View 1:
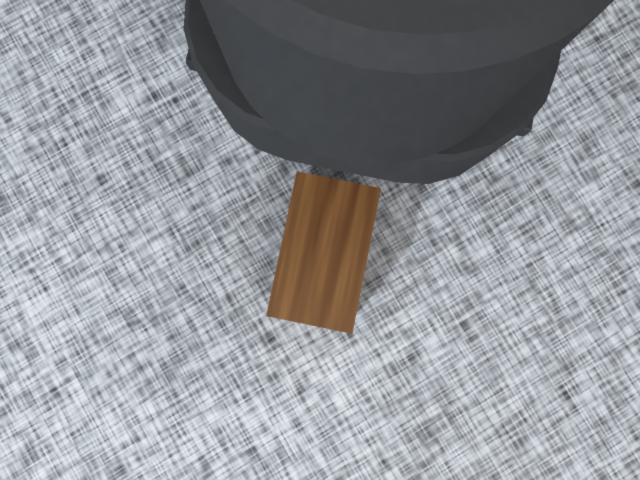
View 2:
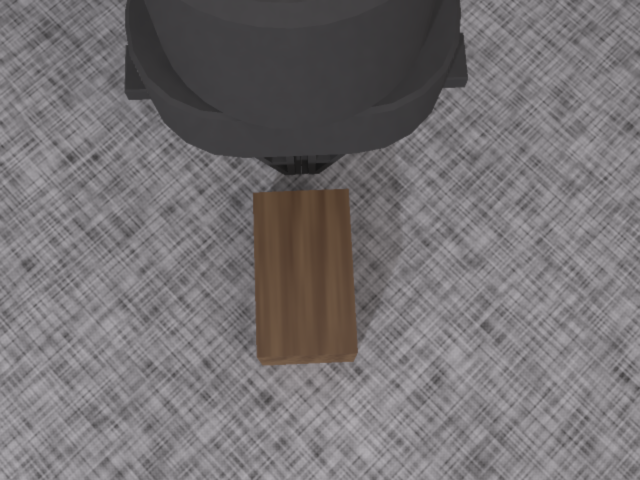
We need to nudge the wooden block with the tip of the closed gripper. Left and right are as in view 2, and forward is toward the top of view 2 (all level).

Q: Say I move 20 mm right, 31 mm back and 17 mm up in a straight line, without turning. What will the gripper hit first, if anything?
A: The wooden block
